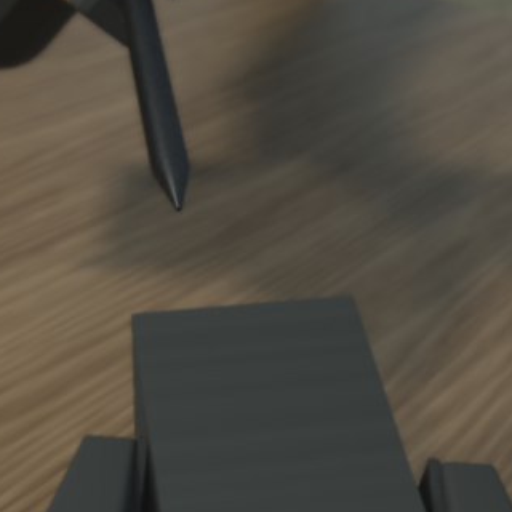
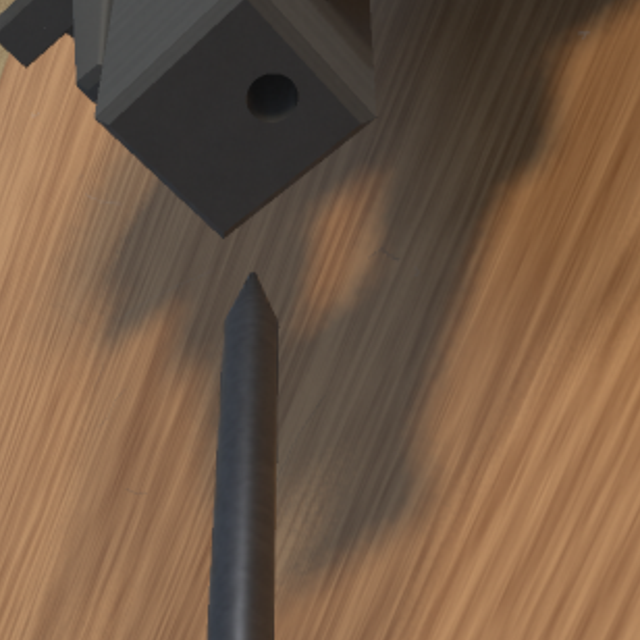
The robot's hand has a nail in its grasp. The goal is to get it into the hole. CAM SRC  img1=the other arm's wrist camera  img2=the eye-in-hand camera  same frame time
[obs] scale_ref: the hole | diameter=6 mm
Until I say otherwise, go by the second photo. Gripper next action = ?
Shift the nail 2 mm right and 3 mm closer to the camera. Then push it straight in.
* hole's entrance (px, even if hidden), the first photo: (189, 372)
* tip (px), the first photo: (178, 209)
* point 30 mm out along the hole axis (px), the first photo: (157, 203)
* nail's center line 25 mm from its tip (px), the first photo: (156, 98)
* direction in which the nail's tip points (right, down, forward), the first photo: [0.15, 0.79, -0.59]
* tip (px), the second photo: (252, 275)
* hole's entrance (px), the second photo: (272, 98)
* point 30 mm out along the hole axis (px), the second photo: (268, 258)
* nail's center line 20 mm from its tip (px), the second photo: (248, 406)
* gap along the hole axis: 29 mm
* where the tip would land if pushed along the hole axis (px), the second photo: (258, 119)
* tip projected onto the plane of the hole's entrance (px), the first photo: (213, 374)
